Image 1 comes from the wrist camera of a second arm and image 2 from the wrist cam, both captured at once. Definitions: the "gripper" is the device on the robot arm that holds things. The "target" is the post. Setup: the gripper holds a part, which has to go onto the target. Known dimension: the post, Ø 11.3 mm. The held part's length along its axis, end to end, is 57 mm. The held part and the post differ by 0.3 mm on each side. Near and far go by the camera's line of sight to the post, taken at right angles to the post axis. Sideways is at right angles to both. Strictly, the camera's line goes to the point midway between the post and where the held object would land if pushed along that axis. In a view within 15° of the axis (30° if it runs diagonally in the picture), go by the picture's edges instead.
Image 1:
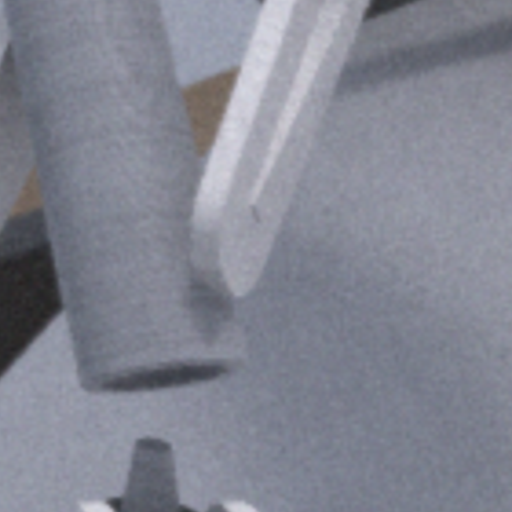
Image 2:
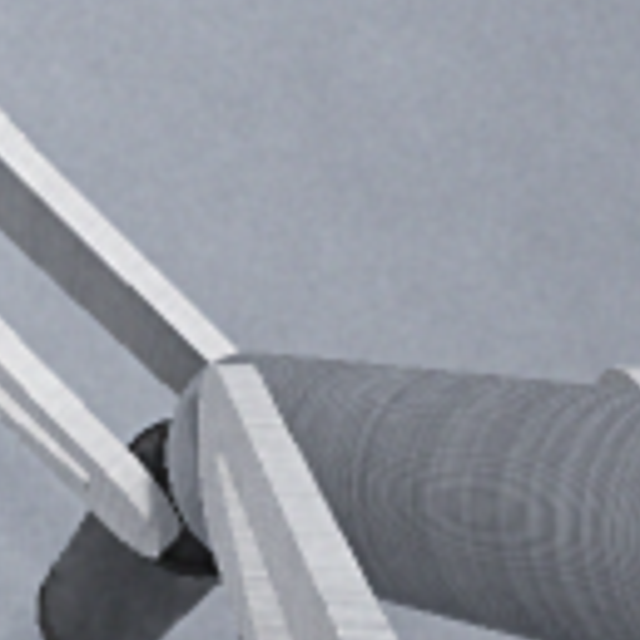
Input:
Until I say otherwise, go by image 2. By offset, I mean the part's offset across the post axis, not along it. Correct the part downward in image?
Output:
No

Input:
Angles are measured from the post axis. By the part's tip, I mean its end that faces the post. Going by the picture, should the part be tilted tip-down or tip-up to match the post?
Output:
tip-down

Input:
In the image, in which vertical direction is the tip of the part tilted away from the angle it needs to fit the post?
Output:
Up

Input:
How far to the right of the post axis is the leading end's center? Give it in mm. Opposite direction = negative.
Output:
+0.1

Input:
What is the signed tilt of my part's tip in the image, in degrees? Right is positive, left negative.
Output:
-23°

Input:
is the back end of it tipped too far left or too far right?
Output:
right

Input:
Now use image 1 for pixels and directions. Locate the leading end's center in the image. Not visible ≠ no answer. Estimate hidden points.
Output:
(163, 378)

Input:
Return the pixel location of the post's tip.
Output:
(153, 444)

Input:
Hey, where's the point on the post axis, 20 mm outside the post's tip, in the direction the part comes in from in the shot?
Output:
(160, 241)

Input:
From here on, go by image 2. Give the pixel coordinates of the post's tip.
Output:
(231, 446)

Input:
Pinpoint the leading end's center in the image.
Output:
(250, 455)

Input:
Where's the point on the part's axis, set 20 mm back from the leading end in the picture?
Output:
(427, 487)

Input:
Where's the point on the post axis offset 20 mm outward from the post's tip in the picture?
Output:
(284, 381)

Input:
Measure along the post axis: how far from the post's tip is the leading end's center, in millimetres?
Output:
6.0 mm

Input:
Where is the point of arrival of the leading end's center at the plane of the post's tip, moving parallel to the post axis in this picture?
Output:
(235, 472)

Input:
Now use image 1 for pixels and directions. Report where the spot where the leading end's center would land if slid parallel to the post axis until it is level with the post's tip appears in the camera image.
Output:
(161, 438)
